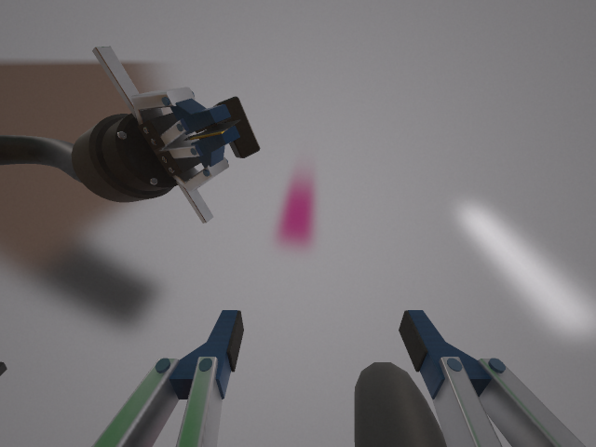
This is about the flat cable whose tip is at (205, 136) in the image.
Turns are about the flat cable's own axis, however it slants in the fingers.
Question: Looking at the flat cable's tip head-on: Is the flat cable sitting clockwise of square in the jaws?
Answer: yes

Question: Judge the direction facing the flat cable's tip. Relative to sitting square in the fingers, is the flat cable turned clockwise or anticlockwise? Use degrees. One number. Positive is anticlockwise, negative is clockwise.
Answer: -9
